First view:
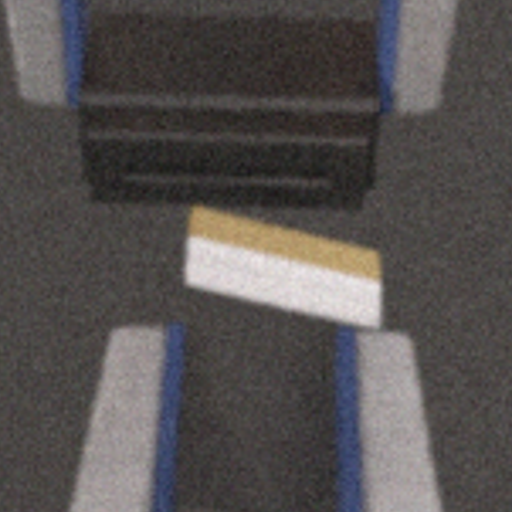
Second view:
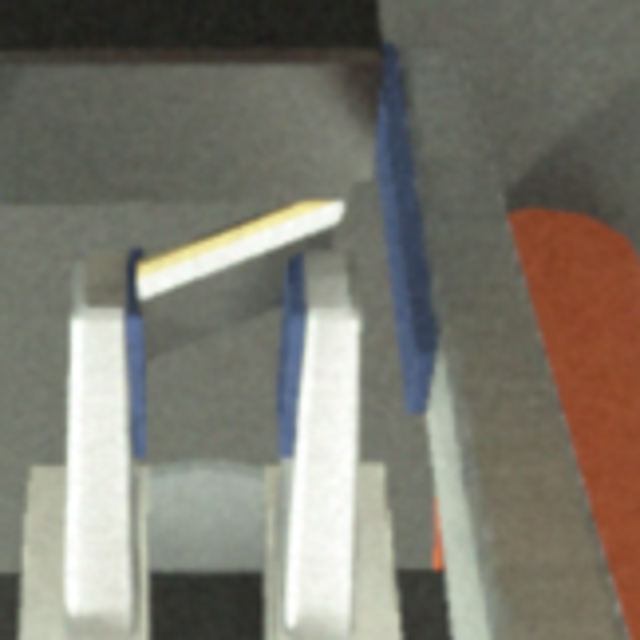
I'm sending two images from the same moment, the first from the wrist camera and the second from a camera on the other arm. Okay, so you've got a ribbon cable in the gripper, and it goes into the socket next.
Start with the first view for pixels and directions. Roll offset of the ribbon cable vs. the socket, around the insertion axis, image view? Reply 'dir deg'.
cw 22
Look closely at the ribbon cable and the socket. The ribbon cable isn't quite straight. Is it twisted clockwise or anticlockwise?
clockwise
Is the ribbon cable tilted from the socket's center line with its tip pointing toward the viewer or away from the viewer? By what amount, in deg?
Toward, 14°
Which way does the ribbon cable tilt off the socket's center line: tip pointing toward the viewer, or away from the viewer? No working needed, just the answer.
Toward
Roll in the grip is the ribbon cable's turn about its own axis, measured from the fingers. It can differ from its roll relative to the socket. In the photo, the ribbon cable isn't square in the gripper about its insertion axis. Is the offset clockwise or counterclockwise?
Clockwise
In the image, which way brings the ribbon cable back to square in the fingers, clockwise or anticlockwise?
anticlockwise
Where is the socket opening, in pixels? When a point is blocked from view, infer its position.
[227, 174]
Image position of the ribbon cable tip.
[286, 231]
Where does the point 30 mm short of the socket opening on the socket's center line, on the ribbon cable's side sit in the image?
[217, 361]
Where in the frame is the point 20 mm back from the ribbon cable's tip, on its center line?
[283, 389]
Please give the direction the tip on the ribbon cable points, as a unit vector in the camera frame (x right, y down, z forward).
[0.02, -0.80, 0.60]
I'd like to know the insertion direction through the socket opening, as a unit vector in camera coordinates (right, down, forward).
[0.00, -0.63, 0.78]
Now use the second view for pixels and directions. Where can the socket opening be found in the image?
[174, 159]
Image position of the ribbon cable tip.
[244, 223]
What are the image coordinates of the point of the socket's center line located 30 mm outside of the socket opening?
[174, 322]
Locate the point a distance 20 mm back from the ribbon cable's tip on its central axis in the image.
[236, 286]
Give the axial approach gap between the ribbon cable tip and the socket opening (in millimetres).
10.4 mm
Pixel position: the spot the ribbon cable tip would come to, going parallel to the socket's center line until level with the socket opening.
[246, 162]
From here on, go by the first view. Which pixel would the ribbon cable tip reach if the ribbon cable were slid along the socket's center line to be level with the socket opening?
[287, 172]
